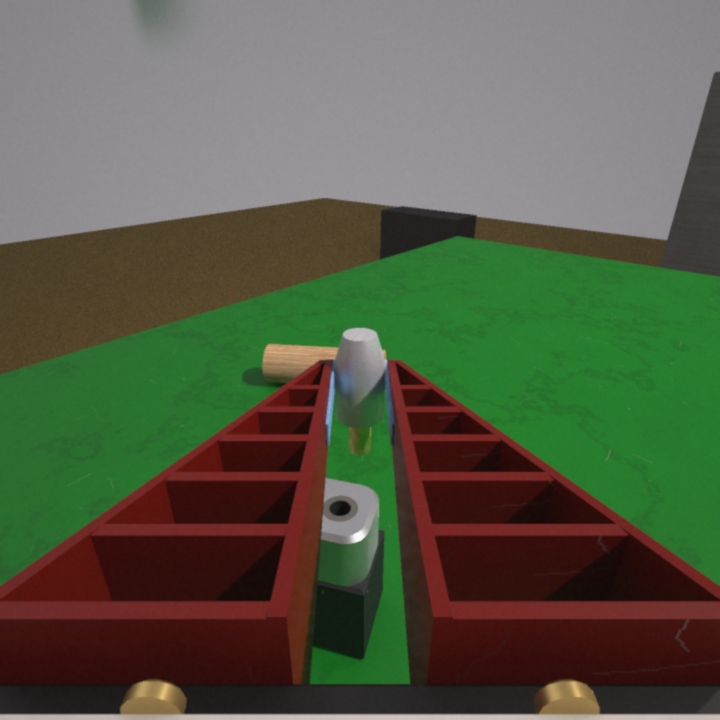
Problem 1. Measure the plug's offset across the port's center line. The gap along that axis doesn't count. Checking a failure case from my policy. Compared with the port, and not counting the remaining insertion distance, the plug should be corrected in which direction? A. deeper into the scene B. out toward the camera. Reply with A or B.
B
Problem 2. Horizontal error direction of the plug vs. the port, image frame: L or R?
R
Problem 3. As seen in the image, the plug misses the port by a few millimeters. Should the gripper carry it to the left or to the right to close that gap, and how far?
To the left, 5.4 mm
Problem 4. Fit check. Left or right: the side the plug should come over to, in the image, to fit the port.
Left
